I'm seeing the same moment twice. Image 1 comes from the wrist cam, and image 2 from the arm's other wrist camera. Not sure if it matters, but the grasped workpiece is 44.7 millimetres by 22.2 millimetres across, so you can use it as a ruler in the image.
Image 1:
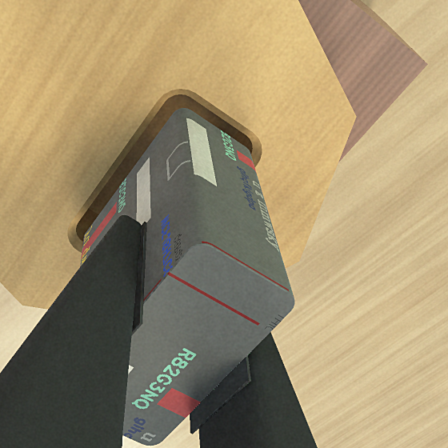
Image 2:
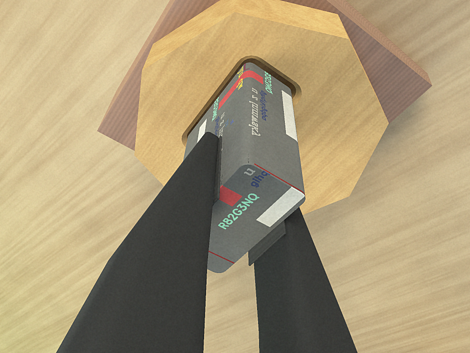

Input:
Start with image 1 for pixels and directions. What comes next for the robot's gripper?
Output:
Shift the grasped workpiece 1.0 mm to the near side. Then guide it straight in.

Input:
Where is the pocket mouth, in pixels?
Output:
(161, 194)

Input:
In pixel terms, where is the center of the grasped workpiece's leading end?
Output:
(164, 198)

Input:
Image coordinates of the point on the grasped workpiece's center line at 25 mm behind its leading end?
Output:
(167, 252)

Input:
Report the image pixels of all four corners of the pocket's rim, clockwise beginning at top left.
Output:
(175, 90), (261, 148), (149, 282), (68, 238)

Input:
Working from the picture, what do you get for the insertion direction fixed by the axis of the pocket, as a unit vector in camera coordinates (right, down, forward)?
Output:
[-0.03, -0.58, 0.81]

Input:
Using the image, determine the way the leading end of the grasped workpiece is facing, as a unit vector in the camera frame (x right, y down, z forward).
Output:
[-0.03, -0.58, 0.82]

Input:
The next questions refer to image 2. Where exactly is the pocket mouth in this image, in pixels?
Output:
(239, 118)

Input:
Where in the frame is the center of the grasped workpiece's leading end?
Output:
(237, 116)

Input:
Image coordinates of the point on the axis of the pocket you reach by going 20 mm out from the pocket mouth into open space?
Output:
(237, 147)

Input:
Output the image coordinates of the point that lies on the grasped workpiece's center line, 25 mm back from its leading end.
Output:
(235, 154)

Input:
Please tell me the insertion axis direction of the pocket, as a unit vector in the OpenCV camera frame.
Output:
[0.03, -0.64, 0.76]

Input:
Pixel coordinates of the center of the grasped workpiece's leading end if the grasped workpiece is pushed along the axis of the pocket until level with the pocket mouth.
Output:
(237, 116)

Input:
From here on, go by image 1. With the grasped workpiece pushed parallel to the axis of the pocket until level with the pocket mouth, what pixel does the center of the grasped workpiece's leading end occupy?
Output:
(164, 198)
